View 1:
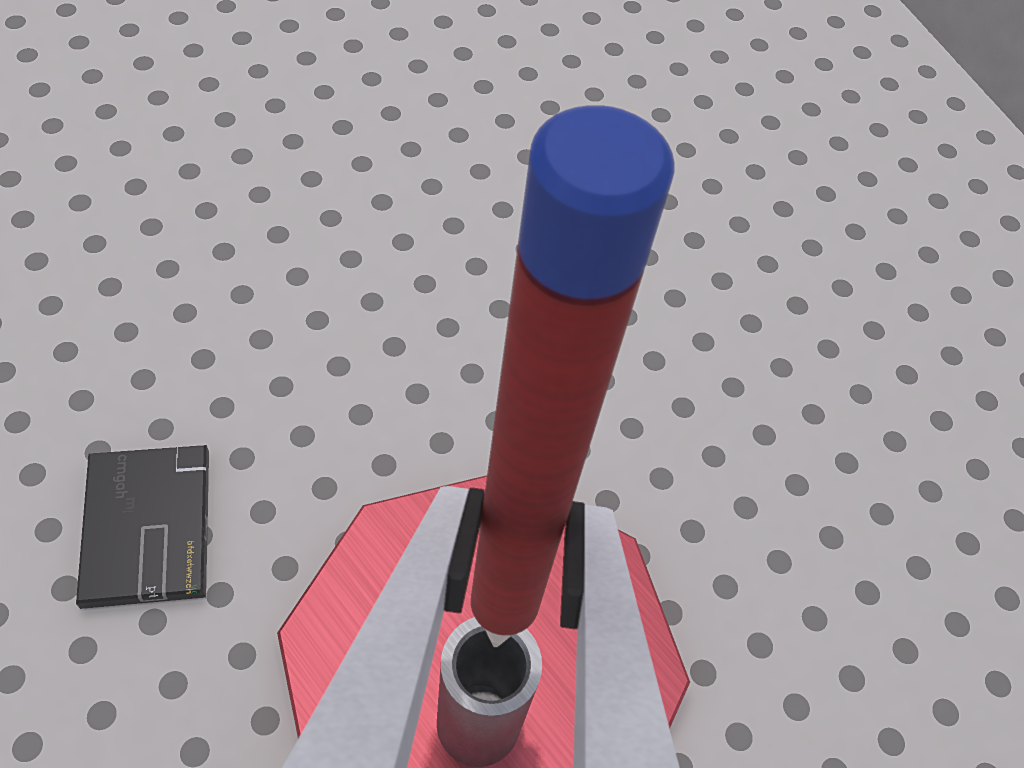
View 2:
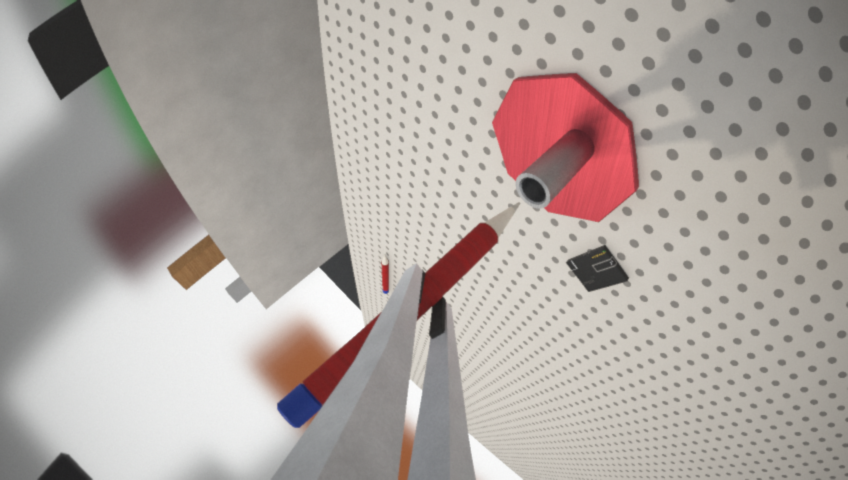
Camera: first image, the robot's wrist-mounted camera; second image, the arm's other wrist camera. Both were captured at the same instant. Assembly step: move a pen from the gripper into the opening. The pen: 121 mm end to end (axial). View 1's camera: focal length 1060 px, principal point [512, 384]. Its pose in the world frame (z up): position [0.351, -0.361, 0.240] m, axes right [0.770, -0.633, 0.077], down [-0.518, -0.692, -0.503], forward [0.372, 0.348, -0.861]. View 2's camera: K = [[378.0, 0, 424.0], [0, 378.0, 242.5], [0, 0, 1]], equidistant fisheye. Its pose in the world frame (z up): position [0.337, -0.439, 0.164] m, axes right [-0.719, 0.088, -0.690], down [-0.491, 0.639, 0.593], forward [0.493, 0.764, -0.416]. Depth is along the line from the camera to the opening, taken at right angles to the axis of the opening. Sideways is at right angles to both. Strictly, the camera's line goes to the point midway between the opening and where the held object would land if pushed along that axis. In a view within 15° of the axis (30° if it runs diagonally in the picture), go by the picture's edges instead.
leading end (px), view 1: [495, 644]
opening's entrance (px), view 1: [491, 663]
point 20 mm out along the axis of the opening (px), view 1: [499, 629]
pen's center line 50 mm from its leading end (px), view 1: [520, 531]
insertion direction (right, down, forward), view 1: [-0.08, 0.50, 0.86]
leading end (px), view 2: [519, 203]
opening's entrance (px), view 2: [532, 191]
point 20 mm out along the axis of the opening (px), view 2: [506, 216]
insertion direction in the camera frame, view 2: [0.69, -0.59, 0.42]
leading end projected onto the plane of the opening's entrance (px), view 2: [531, 191]
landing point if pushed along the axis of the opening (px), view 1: [492, 659]
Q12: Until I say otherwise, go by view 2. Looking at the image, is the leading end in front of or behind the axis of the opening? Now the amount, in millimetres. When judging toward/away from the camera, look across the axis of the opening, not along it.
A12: behind, 0.6 mm
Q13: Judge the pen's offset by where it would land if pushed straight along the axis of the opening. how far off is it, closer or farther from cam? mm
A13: farther, 0.6 mm
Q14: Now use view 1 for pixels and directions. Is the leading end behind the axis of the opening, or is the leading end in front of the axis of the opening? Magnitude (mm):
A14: behind, 0.7 mm
